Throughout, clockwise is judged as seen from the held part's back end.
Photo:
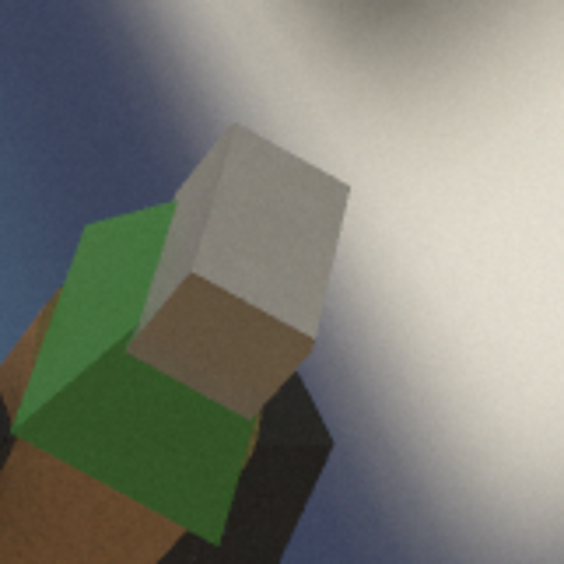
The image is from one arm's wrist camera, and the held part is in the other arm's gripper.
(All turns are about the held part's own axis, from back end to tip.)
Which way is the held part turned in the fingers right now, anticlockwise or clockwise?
anticlockwise

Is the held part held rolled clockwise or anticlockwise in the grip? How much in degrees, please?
29° anticlockwise
